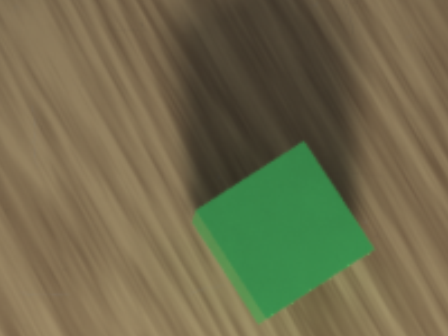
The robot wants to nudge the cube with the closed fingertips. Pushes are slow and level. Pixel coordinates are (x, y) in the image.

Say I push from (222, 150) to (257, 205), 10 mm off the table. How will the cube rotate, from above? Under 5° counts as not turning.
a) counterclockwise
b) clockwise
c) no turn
c
